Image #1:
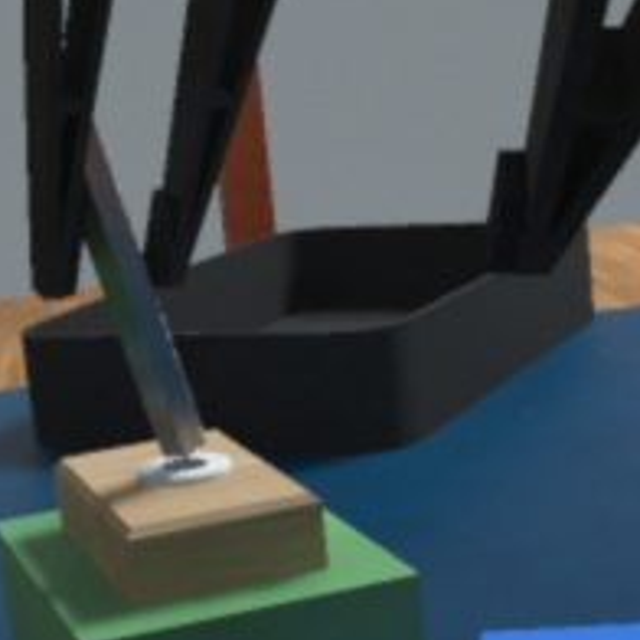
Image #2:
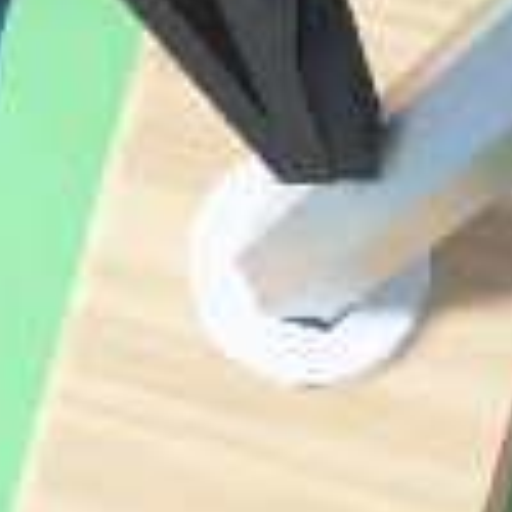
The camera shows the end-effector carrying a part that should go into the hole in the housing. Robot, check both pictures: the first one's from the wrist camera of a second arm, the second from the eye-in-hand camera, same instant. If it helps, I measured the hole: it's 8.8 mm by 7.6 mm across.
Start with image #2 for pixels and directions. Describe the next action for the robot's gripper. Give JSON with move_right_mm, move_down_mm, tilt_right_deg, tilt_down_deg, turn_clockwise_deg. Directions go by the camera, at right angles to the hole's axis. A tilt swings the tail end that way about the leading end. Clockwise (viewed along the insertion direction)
{"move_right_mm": 0.7, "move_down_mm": -0.1, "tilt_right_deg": -19, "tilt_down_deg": 10, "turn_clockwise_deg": 17}
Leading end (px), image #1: (183, 445)
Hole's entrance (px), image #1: (182, 464)
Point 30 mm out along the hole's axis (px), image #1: (159, 275)
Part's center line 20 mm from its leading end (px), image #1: (145, 339)
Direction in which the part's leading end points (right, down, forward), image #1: [0.24, 0.76, 0.60]
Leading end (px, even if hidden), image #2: (295, 263)
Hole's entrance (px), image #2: (309, 264)
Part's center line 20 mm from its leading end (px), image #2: (391, 184)
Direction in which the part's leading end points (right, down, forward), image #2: [-0.40, 0.10, 0.91]
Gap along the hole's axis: 2.9 mm
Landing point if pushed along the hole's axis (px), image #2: (298, 265)
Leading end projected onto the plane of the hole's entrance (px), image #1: (186, 463)
